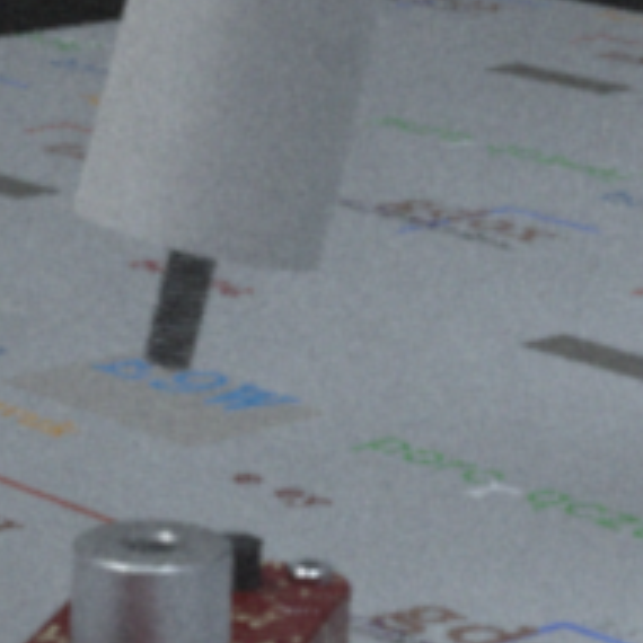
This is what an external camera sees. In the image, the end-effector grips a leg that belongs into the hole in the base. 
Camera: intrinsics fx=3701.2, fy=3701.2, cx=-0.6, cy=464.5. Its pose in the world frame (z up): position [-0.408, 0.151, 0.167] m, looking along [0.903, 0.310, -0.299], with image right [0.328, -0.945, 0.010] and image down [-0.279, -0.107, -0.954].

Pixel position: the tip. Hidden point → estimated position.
(165, 366)

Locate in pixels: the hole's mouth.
(152, 543)

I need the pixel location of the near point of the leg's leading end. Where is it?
(165, 370)

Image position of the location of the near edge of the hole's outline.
(152, 552)

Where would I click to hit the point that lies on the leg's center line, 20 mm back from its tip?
(208, 192)

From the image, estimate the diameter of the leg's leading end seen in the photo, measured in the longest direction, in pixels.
51

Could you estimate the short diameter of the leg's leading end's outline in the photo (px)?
9

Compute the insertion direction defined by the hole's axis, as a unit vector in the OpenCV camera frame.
[-0.01, 0.95, 0.30]

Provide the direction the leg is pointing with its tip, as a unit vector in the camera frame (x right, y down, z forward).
[-0.23, 0.95, 0.21]

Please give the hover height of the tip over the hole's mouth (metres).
0.0200

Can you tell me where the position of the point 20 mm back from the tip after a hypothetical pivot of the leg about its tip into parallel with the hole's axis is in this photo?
(169, 190)

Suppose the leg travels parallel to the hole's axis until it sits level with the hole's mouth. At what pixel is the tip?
(161, 536)

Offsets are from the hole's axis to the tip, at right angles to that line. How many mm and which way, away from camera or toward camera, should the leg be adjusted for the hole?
2.4 mm toward the camera.

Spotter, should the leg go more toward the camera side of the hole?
Yes

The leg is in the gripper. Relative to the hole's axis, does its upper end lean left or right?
right

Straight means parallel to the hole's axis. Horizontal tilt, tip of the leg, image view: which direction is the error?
Left

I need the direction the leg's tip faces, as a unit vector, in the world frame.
[-0.15, 0.18, -0.97]

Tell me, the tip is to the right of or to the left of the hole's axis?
right

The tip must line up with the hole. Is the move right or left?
left

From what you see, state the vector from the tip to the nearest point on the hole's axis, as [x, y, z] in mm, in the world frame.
[-2.6, 0.2, 0.0]

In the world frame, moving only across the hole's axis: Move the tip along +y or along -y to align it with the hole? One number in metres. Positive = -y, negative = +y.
-0.0002

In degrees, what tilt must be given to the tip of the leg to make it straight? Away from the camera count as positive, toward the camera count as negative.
+6°

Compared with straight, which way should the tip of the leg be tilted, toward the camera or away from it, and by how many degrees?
Away from the camera, 6°
